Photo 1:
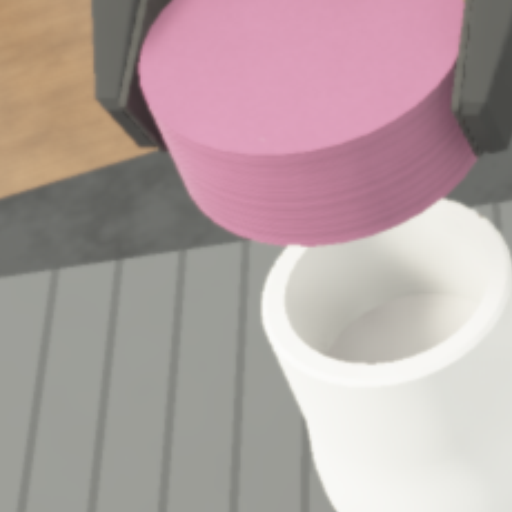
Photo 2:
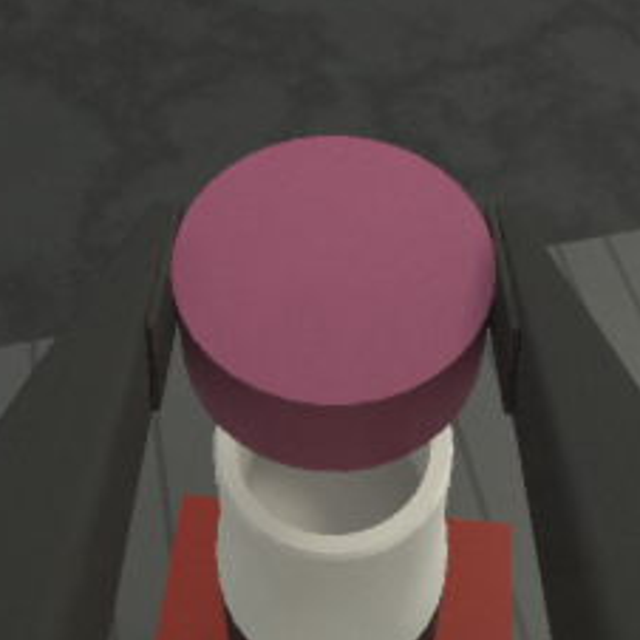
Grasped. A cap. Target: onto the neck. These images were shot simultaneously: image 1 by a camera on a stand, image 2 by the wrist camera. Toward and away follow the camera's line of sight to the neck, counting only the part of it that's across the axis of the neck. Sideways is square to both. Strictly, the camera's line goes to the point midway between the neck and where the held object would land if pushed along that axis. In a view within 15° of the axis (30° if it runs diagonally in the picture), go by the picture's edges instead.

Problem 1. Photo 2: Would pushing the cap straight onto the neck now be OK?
Yes. It's lined up and straight, so slide it straight on.
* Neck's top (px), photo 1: (386, 282)
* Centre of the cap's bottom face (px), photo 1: (336, 133)
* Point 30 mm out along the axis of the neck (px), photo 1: (329, 118)
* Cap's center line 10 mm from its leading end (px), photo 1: (315, 70)
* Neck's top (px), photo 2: (332, 437)
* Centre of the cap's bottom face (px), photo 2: (332, 330)
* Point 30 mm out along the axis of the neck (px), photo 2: (334, 315)
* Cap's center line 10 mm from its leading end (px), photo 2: (333, 282)
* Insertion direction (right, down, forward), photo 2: [0.00, 0.73, 0.69]
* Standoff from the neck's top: 27.3 mm
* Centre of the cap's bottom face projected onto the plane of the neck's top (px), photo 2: (331, 439)
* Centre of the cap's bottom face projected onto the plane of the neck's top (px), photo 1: (388, 280)
